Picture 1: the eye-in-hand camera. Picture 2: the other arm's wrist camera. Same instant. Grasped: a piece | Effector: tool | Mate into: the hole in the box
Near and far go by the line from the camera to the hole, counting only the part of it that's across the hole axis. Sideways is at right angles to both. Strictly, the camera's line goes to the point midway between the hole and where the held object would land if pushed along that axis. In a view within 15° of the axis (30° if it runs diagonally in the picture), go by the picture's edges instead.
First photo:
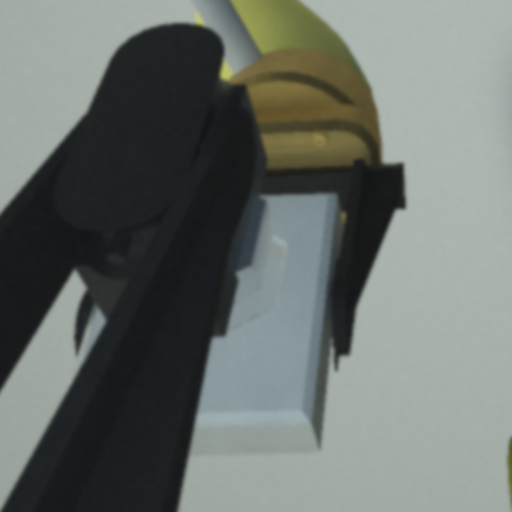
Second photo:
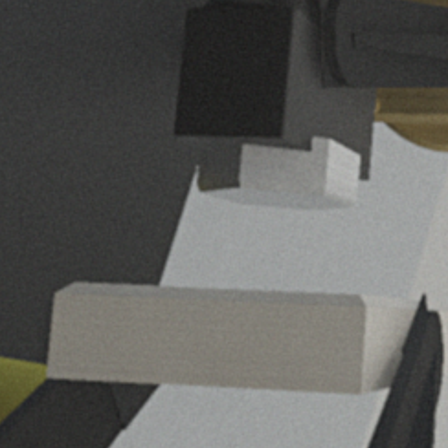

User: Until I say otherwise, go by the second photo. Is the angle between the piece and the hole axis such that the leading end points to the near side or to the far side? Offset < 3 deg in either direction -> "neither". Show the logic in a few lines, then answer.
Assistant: Leading end at [278, 200]
30 mm back along its center line: [291, 58]
If it were straight, that would be at [289, 57]
The difference has a component of 0.5 px to the far side
At about 1.29 px/mm, that's 0.5 / 1.29 = 0.4 mm
Its back end leans asin(0.4 / 30) = 1° that way, so its leading end points to the near side
Answer: neither
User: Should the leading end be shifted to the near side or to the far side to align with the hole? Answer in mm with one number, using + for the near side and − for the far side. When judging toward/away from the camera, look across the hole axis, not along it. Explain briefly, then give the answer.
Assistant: The second photo: leading end at [278, 200], hole at [263, 292]
The first photo: leading end at [206, 261], hole at [220, 275]
Let g be the gap along the axis, d the offset away from the second photo's camera, and s the offset to the right in the second photo
s ≈ 1.4 mm
In the second photo it looks 19.0 mm out along the axis: 1.0 g - 0.01 d = 19.0
In the first photo it looks 3.8 mm out along the axis: 0.58 g - 0.81 d + 0.03 s = 3.8
Solving: g = 19.1 mm, d = 9.0 mm
Answer: 9.0
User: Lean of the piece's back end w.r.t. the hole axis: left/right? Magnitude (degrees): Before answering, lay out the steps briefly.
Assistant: Leading end at [278, 200]
30 mm back along its center line: [291, 58]
If it were straight, that would be at [289, 57]
The difference has a component of 2.1 px right
At about 5.07 px/mm, that's 2.1 / 5.07 = 0.4 mm
Its back end leans asin(0.4 / 30) = 1° that way, so its leading end points left
Answer: 1 deg right
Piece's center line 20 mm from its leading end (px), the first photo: [183, 206]
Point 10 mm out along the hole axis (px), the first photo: [211, 250]
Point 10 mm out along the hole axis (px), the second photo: [267, 240]
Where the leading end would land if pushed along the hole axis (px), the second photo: [270, 293]
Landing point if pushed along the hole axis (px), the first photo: [224, 308]
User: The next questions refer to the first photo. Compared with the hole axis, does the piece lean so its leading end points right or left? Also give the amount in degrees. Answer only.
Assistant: 1 deg right
